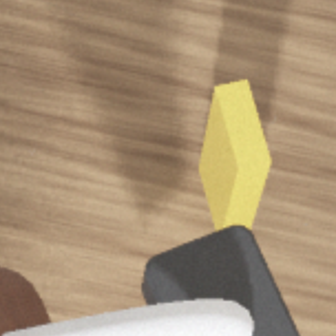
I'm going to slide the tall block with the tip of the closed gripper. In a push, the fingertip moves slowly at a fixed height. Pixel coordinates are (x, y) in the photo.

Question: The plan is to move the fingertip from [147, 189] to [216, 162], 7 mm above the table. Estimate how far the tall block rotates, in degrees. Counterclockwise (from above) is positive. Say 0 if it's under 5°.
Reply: -39
